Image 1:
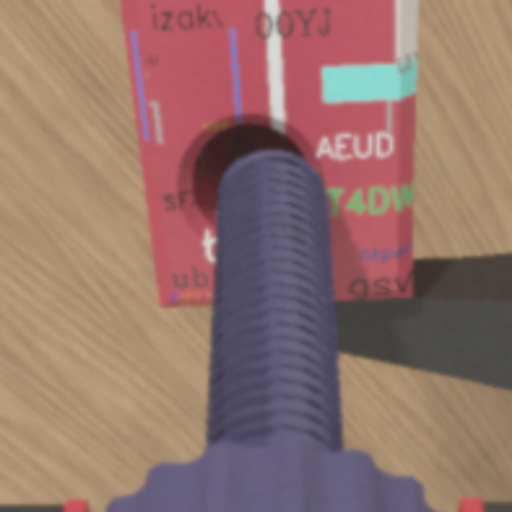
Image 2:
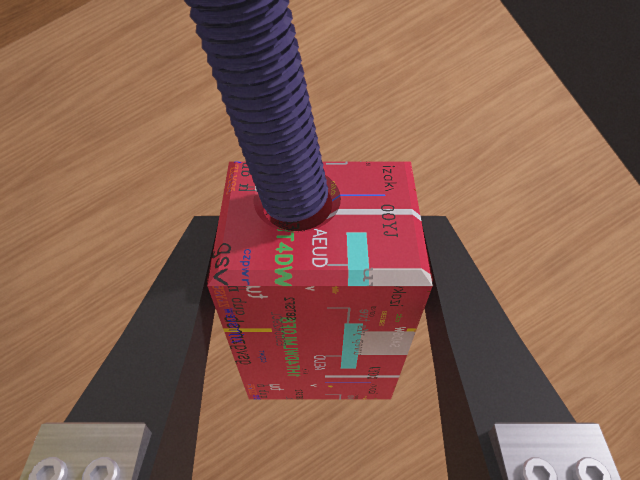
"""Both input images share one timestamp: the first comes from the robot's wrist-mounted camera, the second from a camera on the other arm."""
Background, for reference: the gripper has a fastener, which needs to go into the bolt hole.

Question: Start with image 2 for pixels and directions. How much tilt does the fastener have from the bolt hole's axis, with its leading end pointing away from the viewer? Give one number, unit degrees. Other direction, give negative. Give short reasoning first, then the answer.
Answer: Leading end at (295, 197)
30 mm back along its center line: (263, 87)
If it were straight, that would be at (288, 85)
The difference has a component of 1.6 px away from the viewer
At about 3.24 px/mm, that's 1.6 / 3.24 = 0.5 mm
Its rear end leans asin(0.5 / 30) = 1° that way, so its leading end points toward the viewer
Answer: -1

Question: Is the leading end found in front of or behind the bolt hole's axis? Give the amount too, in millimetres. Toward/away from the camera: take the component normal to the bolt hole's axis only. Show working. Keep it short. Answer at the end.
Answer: Image 2: leading end at (295, 197), bolt hole at (297, 198)
Image 1: leading end at (272, 199), bolt hole at (251, 189)
Let g be the gap along the axis, d the offset away from image 2's camera, and s the offset to the right in image 2
s ≈ -0.4 mm
In image 2 it looks 0.2 mm out along the axis: 0.68 g + 0.74 d = 0.2
In image 1 it looks 3.0 mm across the axis (right is positive): -0.99 d - 0.17 s = 3.0
Solving: g = 3.5 mm, d = -3.0 mm
Answer: 3.0 mm in front

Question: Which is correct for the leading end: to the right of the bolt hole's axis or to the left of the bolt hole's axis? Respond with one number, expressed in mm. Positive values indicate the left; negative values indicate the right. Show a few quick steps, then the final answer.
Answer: Leading end at (295, 197), bolt hole at (297, 198)
Gap along the axis ≈ 3.5 mm
Pushed straight in, it lands at (296, 207)
Its miss has a component of 1.6 px to the left
Scale that way ≈ 4.14 px/mm
Offset = 1.6 / 4.14 = 0.4 mm
Answer: 0.4

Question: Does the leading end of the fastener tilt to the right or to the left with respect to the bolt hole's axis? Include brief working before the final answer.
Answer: Leading end at (295, 197)
30 mm back along its center line: (263, 87)
If it were straight, that would be at (288, 85)
The difference has a component of 25.5 px to the left
At about 5.49 px/mm, that's 25.5 / 5.49 = 4.6 mm
Its rear end leans asin(4.6 / 30) = 9° that way, so its leading end points to the right
Answer: right
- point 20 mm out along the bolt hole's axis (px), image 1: (249, 249)
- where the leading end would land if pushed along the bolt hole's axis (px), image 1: (272, 189)
